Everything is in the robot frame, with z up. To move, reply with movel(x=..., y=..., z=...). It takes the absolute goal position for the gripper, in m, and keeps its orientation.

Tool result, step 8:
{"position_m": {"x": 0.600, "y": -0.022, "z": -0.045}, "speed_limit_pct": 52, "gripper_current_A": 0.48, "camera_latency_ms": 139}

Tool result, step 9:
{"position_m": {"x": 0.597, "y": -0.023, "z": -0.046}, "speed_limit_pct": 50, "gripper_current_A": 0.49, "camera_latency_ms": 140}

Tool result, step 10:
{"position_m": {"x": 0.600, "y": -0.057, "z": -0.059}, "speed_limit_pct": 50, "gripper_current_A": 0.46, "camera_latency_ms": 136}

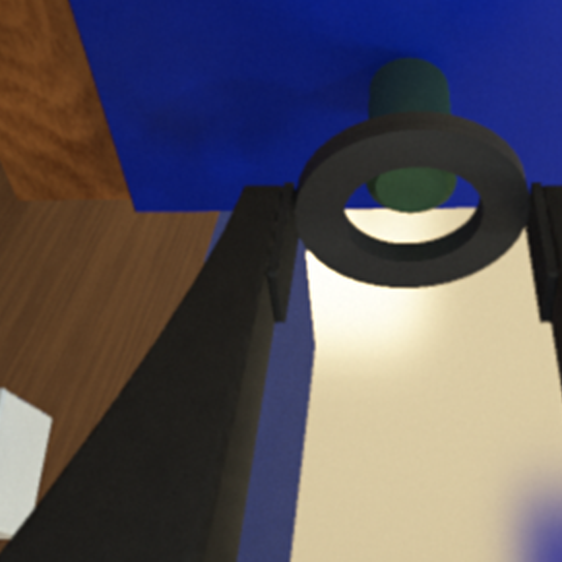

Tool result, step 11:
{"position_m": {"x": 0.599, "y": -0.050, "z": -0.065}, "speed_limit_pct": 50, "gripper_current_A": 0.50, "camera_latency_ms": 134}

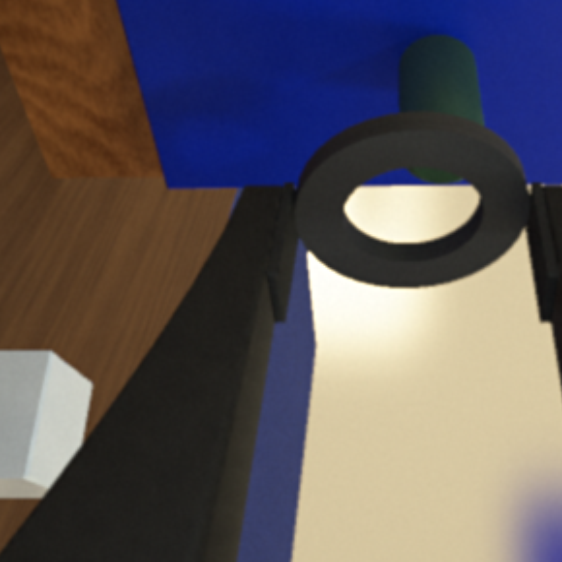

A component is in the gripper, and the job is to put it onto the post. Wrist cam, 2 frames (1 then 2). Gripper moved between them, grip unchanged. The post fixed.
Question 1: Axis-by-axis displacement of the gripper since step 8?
{"x": -0.001, "y": -0.028, "z": -0.020}
